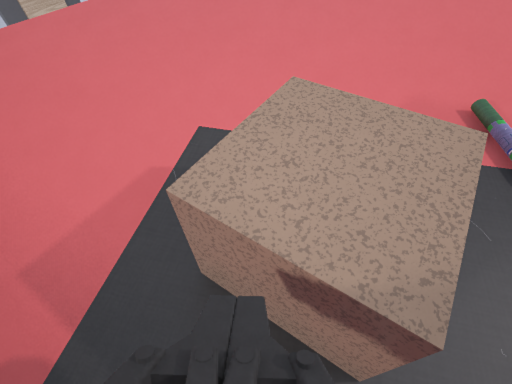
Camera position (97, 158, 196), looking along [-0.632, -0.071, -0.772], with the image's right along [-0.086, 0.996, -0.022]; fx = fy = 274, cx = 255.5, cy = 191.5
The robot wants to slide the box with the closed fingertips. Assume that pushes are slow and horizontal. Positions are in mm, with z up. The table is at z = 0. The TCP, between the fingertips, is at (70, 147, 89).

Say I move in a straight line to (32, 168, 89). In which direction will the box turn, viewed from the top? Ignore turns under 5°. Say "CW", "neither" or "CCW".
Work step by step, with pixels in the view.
The push goes from (237, 318) to (296, 231).
In the view, it goes mostly up.
The center of mass is at (323, 213). Projected to the push's height, it's at (335, 169).
The push's line passes through the center of mass.
Pushing up, through the center of mass, slides it with almost no turn.
Answer: neither

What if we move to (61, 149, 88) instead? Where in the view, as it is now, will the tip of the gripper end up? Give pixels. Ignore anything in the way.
(246, 293)

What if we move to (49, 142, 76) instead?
(234, 274)

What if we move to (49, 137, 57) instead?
(228, 289)

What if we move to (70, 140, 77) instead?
(224, 326)

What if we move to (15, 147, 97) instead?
(251, 189)

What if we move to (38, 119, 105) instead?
(177, 216)

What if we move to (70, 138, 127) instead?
(192, 275)

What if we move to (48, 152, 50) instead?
(258, 295)
